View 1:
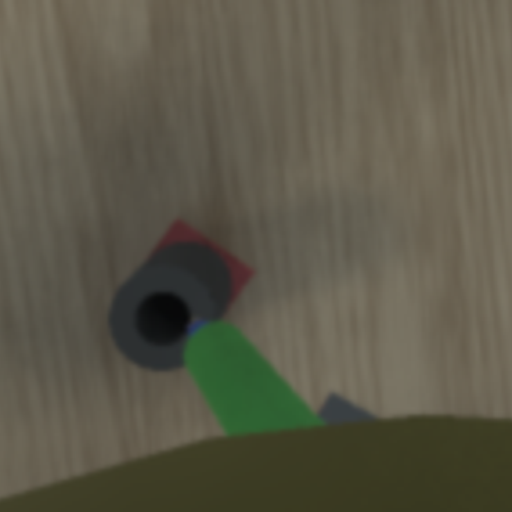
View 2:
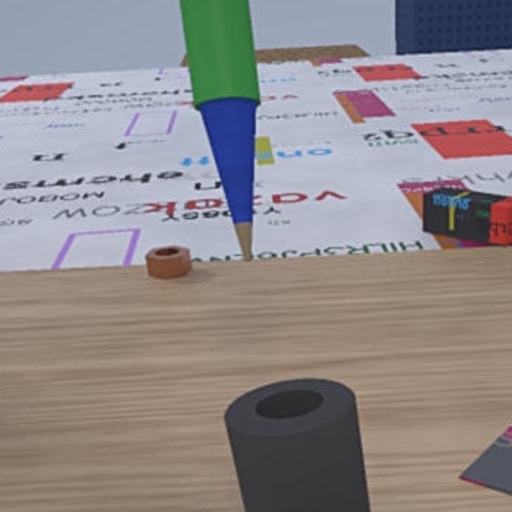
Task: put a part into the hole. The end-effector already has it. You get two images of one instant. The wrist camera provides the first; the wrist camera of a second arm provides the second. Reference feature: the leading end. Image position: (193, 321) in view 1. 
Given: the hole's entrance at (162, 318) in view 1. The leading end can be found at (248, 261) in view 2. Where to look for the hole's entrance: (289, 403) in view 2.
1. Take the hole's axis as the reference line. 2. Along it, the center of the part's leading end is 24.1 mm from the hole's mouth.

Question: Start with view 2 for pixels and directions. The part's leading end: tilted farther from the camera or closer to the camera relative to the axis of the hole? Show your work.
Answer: If it were straight, the part would be seen about 77° from end-on
It's seen about 94° from end-on
Its rear end leans 94 - 77 = 17° farther from the camera, so its leading end points closer to the camera
Answer: Closer
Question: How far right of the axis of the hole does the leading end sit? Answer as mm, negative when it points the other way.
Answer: -2.8
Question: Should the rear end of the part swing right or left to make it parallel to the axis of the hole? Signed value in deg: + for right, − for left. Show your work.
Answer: Leading end at (248, 261)
30 mm back along its center line: (224, 81)
If it were straight, that would be at (212, 75)
The difference has a component of 10.5 px right
At about 5.97 px/mm, that's 10.5 / 5.97 = 1.8 mm
Its rear end leans asin(1.8 / 30) = 3° that way, so its leading end points left
Answer: -3
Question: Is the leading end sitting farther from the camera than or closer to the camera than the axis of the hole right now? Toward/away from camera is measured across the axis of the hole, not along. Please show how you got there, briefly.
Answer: View 2: leading end at (248, 261), hole at (289, 403)
View 1: leading end at (193, 321), hole at (162, 318)
Let g be the gap along the axis, d the offset away from view 2's camera, and s the offset to the right in view 2
s ≈ -2.8 mm
In view 2 it looks 26.6 mm out along the axis: 0.92 g + 0.39 d = 26.6
In view 1 it looks -2.9 mm out along the axis: 0.28 g - 0.71 d + 0.64 s = -2.9
Solving: g = 24.2 mm, d = 11.1 mm
Answer: Farther
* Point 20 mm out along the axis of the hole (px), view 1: (146, 341)
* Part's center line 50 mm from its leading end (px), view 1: (244, 390)
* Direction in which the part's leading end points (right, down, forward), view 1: [-0.39, -0.01, 0.92]
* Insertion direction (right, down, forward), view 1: [-0.10, -0.02, 0.99]
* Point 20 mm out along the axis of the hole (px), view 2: (270, 298)
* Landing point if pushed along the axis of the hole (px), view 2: (271, 384)
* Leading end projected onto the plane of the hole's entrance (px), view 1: (208, 296)
